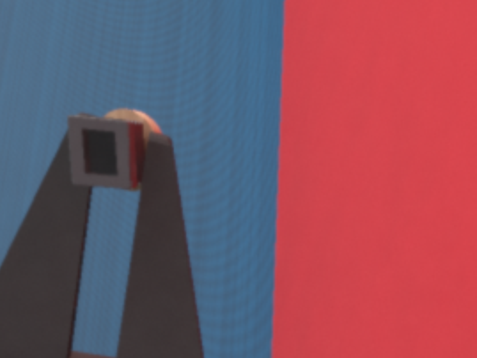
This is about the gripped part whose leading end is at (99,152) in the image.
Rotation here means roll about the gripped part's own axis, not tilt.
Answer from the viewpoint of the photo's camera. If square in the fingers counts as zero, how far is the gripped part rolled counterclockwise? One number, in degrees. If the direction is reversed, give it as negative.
10
